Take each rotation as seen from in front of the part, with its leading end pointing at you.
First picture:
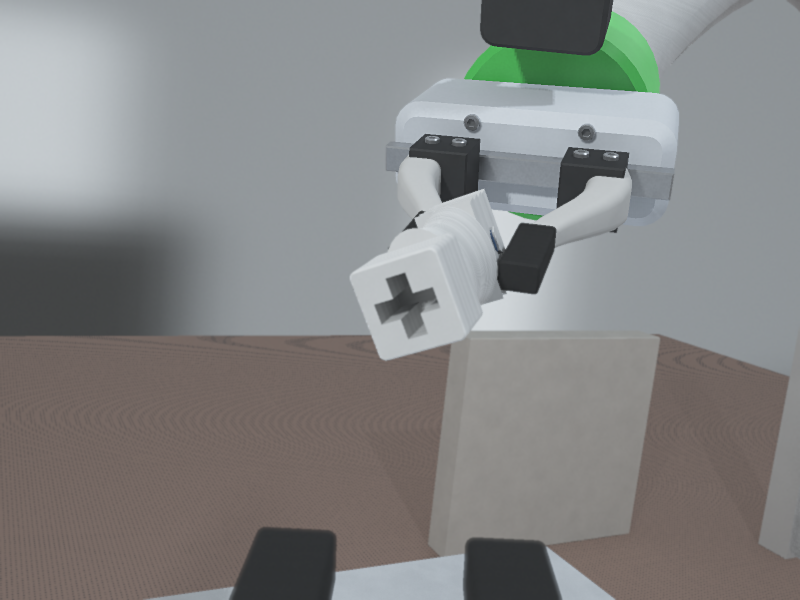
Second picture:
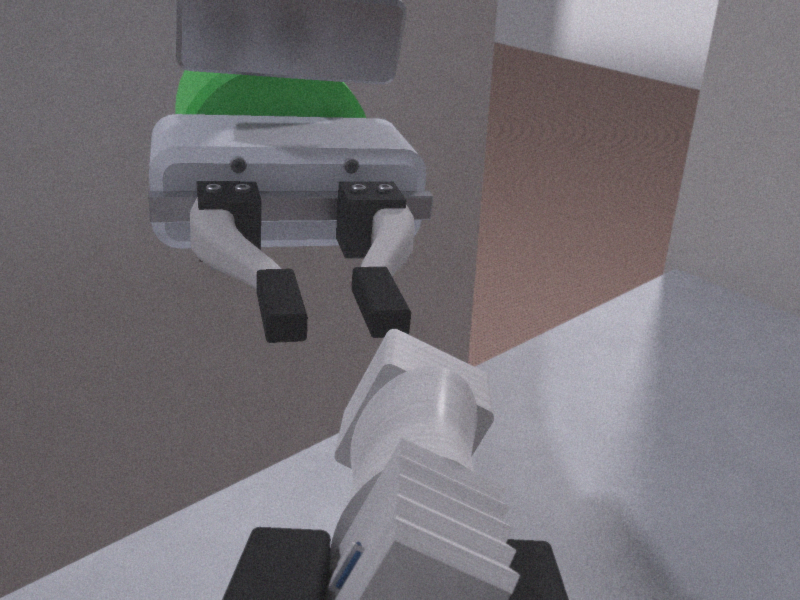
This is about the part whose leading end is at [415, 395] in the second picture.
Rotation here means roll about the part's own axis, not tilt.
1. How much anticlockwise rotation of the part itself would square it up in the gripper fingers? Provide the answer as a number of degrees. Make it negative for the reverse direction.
-25
